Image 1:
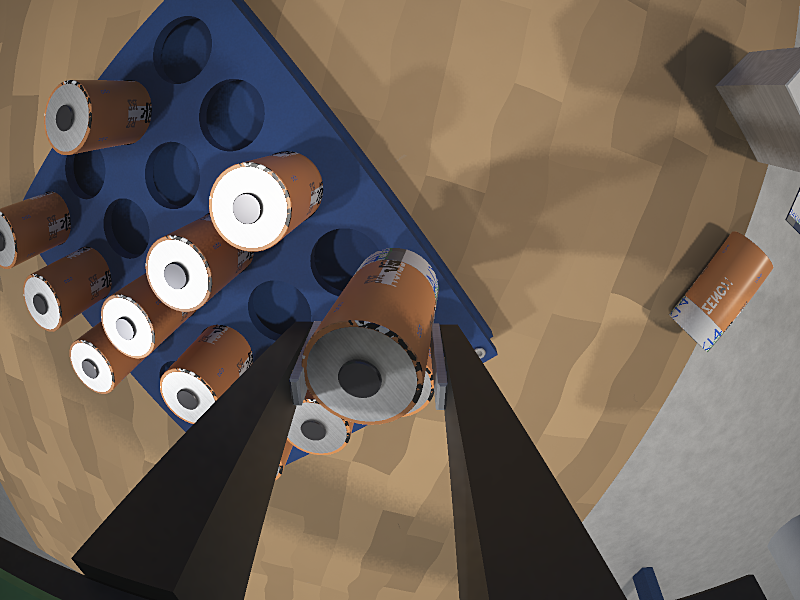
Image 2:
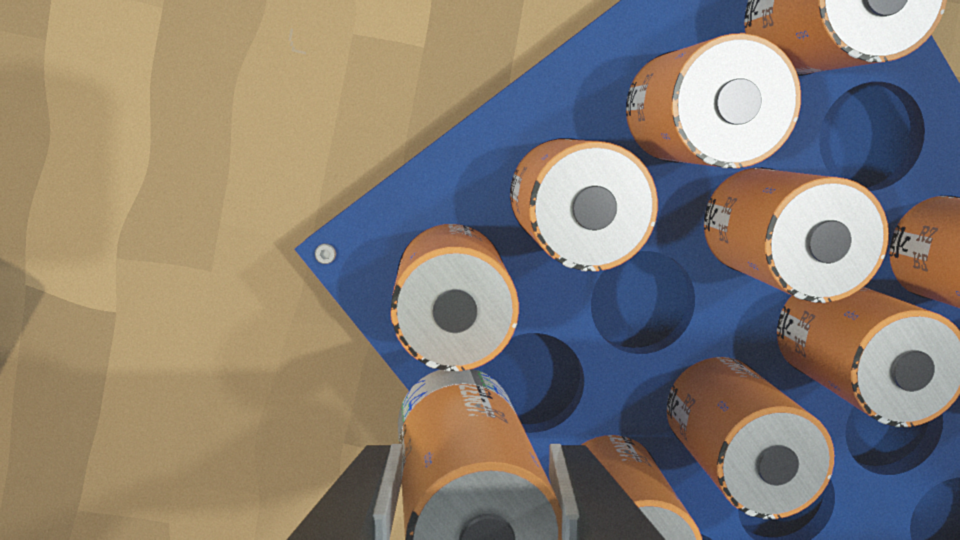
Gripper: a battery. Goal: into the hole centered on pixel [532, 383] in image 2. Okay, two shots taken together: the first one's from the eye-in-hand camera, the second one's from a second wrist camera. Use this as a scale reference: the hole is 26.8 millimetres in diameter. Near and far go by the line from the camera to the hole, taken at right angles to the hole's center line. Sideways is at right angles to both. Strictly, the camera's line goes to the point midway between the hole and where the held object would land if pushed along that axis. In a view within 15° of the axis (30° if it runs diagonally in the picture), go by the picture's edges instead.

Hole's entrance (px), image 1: [345, 263]
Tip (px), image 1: [396, 287]
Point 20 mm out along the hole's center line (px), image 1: [334, 283]
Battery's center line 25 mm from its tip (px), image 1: [381, 323]
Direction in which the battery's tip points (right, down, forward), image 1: [0.14, -0.39, 0.91]
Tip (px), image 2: [455, 422]
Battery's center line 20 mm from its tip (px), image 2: [465, 459]
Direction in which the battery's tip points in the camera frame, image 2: [-0.12, -0.18, 0.98]
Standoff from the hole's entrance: 23 mm
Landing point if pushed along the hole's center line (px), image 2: [453, 387]
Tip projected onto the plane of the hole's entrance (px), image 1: [401, 263]

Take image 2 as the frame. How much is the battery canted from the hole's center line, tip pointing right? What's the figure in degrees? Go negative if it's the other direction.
-4

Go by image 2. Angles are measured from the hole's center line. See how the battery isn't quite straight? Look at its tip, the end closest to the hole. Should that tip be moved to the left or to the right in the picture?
Right

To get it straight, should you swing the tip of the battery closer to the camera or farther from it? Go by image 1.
farther

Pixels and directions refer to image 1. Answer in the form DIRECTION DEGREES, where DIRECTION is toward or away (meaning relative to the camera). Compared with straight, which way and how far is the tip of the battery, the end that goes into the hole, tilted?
toward 2
